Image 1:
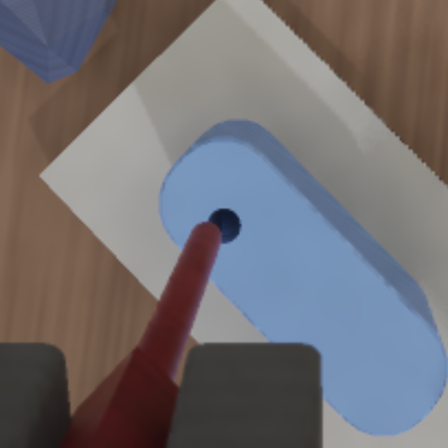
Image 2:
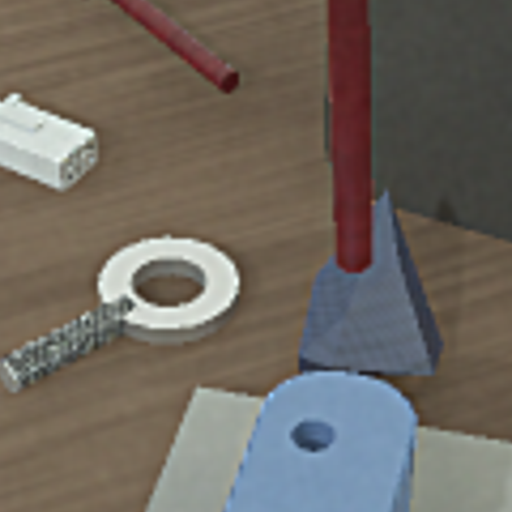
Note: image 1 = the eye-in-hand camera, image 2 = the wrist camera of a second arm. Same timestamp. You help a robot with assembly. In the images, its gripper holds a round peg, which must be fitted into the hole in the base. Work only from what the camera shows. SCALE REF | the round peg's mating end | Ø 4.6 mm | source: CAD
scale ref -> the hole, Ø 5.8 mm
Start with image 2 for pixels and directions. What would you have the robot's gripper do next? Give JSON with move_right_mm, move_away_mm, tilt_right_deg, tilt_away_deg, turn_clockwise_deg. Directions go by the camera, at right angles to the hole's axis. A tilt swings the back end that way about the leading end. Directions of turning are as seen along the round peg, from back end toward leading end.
{"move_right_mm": -4.4, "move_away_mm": -2.3, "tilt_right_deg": 3, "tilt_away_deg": 2, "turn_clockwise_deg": 0}
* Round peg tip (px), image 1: (205, 238)
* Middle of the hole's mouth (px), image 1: (223, 225)
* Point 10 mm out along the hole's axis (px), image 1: (216, 241)
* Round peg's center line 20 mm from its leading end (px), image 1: (183, 294)
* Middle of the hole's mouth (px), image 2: (313, 435)
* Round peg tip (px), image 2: (354, 260)
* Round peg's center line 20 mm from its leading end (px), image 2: (350, 123)
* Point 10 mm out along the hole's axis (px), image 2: (314, 379)
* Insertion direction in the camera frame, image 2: [-0.03, 0.66, 0.75]
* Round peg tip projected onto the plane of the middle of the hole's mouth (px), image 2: (347, 424)
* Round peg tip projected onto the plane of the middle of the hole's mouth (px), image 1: (227, 196)
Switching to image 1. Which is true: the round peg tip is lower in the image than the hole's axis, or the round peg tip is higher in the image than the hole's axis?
Higher
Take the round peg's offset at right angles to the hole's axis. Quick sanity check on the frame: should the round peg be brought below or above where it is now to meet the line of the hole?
Below
